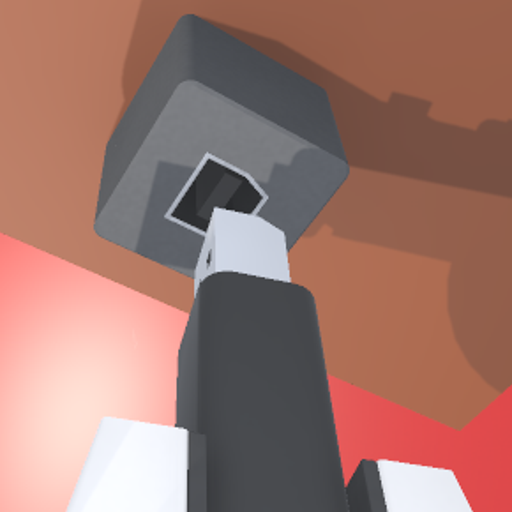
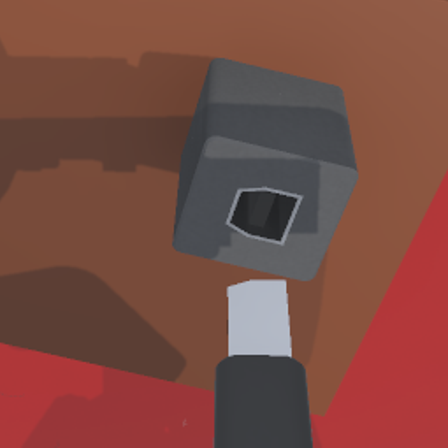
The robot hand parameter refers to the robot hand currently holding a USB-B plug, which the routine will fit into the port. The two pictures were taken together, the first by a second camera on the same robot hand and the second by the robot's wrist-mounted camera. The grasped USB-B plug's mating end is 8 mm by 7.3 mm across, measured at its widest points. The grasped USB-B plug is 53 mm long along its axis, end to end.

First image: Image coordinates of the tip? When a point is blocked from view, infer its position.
(240, 246)
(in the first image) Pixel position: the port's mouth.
(219, 202)
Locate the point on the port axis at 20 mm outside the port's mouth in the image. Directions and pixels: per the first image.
(226, 318)
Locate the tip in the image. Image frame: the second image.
(256, 301)
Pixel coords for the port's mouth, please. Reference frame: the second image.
(262, 213)
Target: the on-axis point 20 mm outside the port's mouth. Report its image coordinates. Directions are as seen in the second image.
(266, 340)
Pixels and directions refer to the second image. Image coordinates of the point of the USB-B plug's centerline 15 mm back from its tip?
(261, 414)
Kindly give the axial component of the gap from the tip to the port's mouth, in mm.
12.1 mm
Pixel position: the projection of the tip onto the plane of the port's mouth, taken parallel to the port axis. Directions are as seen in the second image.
(255, 229)
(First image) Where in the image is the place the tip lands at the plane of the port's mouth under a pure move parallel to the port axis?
(234, 182)
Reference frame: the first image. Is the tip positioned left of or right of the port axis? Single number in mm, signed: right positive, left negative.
1.9
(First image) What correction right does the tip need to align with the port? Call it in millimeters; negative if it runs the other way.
-1.9
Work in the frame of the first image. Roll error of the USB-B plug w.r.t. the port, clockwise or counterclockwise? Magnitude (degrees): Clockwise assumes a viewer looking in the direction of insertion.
Counterclockwise, 16°
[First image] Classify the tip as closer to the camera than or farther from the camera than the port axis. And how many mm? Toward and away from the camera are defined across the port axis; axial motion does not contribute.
Closer, 2.5 mm
